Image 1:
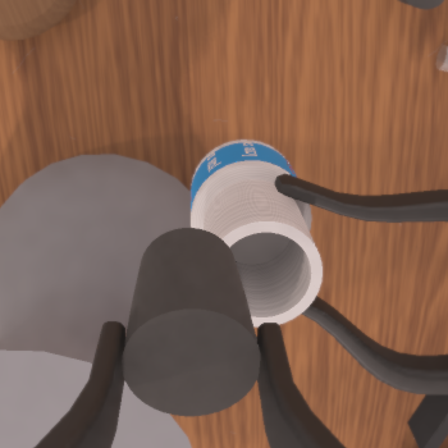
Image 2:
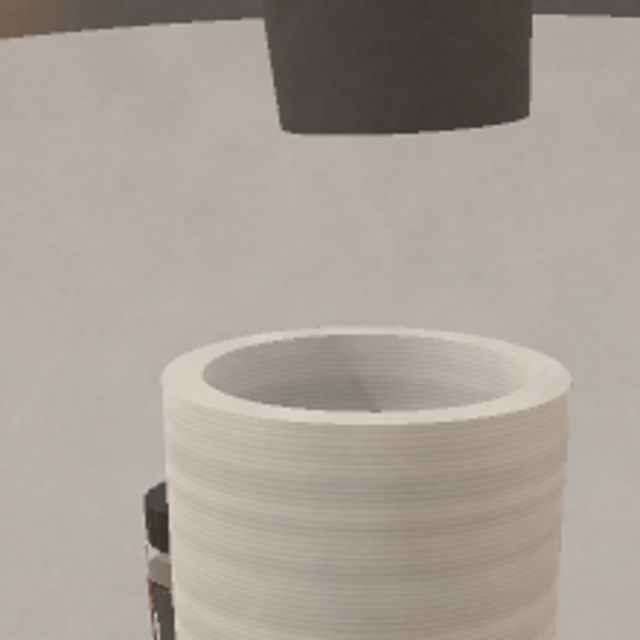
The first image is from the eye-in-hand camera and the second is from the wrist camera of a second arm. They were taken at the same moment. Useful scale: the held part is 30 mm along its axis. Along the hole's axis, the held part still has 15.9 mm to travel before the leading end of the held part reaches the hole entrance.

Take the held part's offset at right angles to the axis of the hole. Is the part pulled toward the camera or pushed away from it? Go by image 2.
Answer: pushed
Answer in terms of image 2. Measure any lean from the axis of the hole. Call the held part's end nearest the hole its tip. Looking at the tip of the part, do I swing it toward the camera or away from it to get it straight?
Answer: Toward
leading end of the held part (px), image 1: [188, 270]
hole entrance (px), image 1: [264, 276]
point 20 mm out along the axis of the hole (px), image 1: [274, 319]
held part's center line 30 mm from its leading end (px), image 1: [191, 365]
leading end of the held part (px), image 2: [405, 118]
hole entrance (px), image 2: [366, 368]
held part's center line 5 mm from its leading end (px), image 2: [401, 57]
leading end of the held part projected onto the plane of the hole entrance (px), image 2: [402, 312]
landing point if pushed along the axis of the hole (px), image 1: [188, 239]
